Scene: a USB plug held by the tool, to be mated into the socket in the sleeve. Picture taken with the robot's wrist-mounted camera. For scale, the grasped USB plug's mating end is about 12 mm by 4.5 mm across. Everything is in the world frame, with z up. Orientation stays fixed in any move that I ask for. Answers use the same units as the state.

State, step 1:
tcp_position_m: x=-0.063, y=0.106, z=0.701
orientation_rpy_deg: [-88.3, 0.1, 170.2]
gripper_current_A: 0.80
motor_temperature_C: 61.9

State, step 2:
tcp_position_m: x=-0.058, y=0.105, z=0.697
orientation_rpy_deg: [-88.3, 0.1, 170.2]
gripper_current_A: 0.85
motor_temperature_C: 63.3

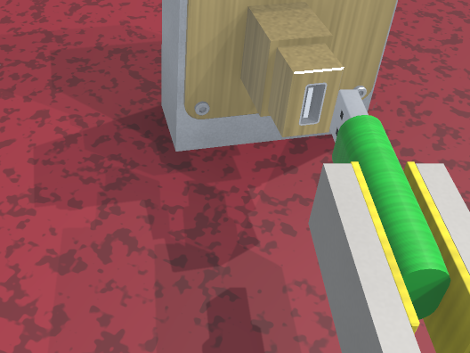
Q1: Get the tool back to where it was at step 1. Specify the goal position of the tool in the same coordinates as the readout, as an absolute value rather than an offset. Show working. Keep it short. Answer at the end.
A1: Now at x=-0.058, y=0.105, z=0.697
Move by x=-0.005, y=0.001, z=0.004
x: -0.058 - 0.005 = -0.063
y: 0.105 + 0.001 = 0.106
z: 0.697 + 0.004 = 0.701
Answer: x=-0.063, y=0.106, z=0.701
